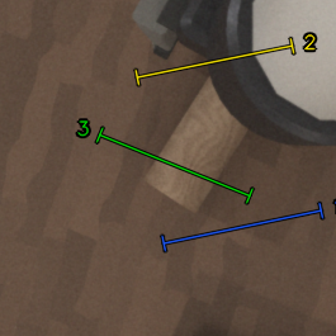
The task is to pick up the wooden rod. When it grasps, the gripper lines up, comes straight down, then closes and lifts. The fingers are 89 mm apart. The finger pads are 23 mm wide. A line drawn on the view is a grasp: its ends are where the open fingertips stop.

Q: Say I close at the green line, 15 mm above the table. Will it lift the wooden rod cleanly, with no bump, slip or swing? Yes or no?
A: Yes
